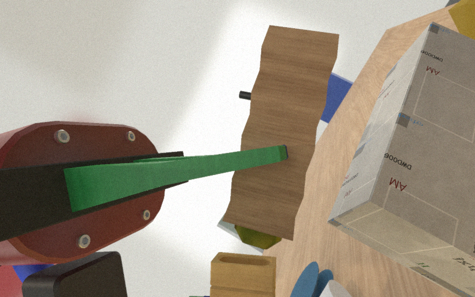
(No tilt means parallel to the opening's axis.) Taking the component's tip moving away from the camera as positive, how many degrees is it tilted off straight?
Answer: 3°
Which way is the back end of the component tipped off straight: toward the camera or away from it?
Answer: The back end is tipped toward the camera.
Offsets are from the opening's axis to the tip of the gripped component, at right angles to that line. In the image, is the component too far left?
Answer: No
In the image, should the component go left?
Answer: Yes
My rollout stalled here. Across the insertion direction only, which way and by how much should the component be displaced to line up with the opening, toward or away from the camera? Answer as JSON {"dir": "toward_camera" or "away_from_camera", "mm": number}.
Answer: {"dir": "away_from_camera", "mm": 4.0}
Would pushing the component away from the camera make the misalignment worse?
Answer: No
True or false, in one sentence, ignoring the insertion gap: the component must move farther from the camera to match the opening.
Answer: True, it must move farther from the camera.
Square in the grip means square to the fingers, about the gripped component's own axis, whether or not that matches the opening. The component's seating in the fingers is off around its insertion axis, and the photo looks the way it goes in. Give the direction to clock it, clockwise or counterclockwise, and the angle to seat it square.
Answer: clockwise, 7°
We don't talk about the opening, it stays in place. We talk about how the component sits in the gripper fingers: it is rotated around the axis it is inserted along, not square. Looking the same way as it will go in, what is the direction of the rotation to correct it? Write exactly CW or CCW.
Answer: CW
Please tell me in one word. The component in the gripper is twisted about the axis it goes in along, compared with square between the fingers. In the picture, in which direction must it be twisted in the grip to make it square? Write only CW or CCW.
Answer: CW
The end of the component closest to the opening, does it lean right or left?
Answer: It leans left.
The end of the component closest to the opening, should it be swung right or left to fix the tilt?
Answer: It should be swung right.
